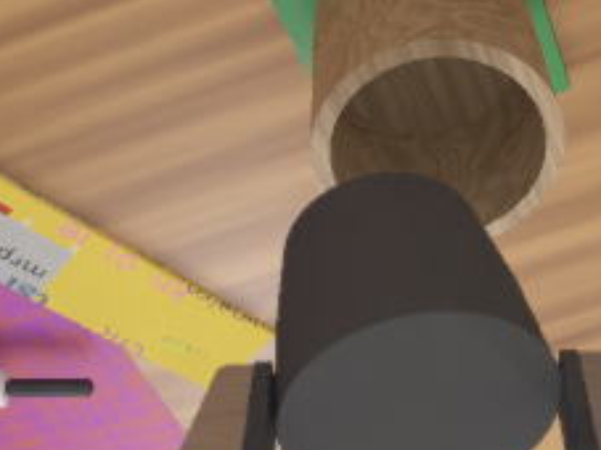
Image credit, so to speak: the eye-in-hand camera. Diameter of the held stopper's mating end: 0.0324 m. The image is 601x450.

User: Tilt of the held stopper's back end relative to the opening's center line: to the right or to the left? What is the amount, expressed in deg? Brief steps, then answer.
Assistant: Leading end at [383, 253]
30 mm back along its center line: [421, 416]
If it were straight, that would be at [393, 418]
The difference has a component of 28.2 px to the right
At about 8.45 px/mm, that's 28.2 / 8.45 = 3.3 mm
Its back end leans asin(3.3 / 30) = 6° that way, so its leading end points to the left
So: right, 6 deg

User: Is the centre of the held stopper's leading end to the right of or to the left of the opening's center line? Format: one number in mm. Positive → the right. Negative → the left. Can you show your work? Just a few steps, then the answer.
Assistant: Leading end at [383, 253], opening at [438, 153]
Gap along the axis ≈ 19.1 mm
Pushed straight in, it lands at [378, 172]
Its miss has a component of 61.6 px to the left
Scale that way ≈ 6.55 px/mm
Offset = 61.6 / 6.55 = 9.4 mm
So: -9.4

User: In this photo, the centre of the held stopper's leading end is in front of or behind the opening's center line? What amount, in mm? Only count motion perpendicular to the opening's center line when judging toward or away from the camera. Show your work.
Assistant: Leading end at [383, 253], opening at [438, 153]
Gap along the axis ≈ 19.1 mm
Pushed straight in, it lands at [378, 172]
Its miss has a component of 13.0 px away from the viewer
Scale that way ≈ 5.38 px/mm
Offset = 13.0 / 5.38 = 2.4 mm
So: behind, 2.4 mm
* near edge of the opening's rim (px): [431, 57]
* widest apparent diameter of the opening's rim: 218 px
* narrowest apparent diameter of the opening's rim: 179 px
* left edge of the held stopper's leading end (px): [284, 271]
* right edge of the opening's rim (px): [546, 143]
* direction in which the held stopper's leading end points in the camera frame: [-0.17, -0.67, 0.72]
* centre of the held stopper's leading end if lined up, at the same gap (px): [449, 233]
